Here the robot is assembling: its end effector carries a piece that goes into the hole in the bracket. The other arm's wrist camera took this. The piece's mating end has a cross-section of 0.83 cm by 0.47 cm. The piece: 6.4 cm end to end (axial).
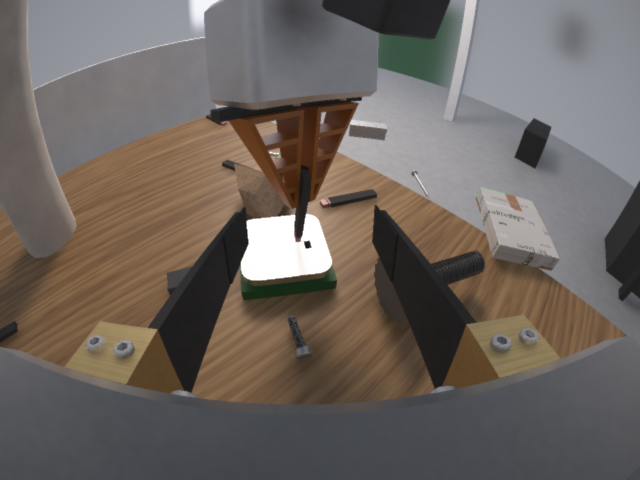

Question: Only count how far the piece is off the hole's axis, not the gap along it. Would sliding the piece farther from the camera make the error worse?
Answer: Yes
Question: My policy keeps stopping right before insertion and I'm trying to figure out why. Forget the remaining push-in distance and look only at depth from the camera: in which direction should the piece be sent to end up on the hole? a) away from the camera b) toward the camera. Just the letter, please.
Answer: b
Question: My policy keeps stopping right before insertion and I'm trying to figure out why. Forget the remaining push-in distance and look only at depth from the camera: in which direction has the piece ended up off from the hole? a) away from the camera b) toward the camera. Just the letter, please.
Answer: a
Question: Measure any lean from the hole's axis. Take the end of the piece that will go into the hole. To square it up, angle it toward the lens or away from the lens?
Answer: Toward the lens
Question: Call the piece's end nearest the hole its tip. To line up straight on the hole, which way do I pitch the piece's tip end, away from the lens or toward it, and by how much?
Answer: Toward the lens, 9°
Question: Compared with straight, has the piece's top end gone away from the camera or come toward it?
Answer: Toward
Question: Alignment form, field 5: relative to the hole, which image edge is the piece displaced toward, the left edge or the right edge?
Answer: Left edge
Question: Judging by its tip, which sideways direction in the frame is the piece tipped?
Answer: Left
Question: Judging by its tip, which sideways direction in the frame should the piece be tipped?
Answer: Right
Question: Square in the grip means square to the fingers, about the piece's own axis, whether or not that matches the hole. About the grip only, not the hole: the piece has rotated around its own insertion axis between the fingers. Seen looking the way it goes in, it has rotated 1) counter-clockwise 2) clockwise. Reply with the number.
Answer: 2
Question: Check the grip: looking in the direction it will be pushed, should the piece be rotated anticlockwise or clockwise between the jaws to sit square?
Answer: It should be rotated anticlockwise between the jaws.
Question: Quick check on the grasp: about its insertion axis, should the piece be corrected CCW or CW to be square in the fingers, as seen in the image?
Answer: CCW
